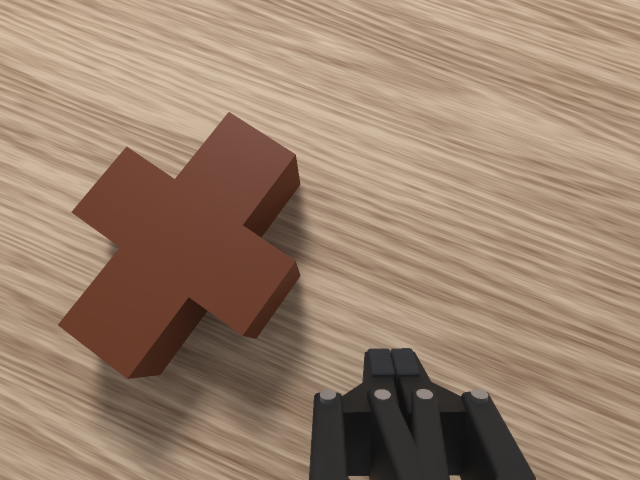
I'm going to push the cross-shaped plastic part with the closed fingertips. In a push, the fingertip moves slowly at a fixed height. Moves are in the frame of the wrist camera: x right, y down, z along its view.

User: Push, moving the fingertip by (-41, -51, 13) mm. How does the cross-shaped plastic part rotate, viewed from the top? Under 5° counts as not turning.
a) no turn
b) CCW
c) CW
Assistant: b
